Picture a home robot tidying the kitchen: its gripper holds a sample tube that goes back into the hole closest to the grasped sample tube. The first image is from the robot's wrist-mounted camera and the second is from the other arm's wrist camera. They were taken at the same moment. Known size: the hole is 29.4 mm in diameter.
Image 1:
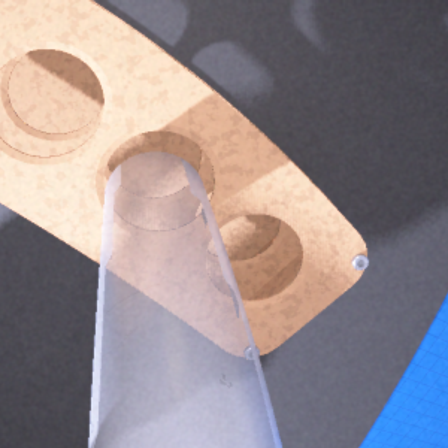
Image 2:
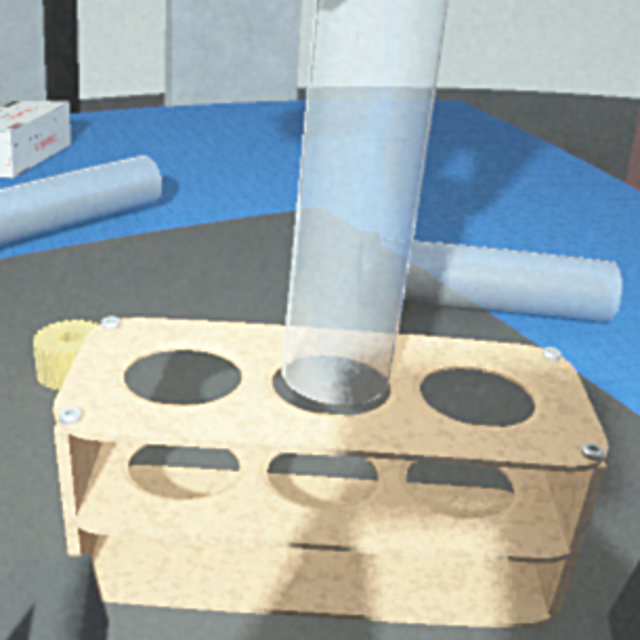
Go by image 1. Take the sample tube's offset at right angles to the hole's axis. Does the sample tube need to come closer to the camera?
Yes.

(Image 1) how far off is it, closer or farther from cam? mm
farther, 2.3 mm

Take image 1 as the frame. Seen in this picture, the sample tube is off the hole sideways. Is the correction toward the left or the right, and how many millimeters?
Toward the right, 1.8 mm

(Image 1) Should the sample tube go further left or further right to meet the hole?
right

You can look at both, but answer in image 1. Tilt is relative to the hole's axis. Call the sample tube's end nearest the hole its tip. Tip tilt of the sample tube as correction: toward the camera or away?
As correction, the tip should be tilted 3° away from the camera.

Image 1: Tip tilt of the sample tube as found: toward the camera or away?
As found, the tip is tilted 3° toward the camera.

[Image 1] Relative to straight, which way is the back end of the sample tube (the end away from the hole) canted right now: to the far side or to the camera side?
Far side
